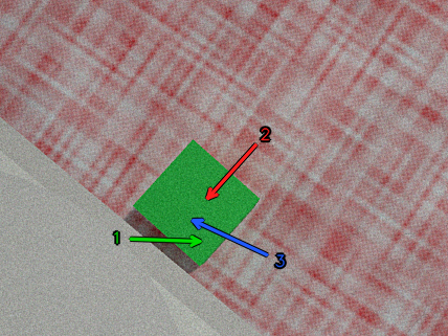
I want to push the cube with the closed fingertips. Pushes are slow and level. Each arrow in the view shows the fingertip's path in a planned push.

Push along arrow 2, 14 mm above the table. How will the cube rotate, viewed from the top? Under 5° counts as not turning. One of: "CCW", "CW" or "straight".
straight
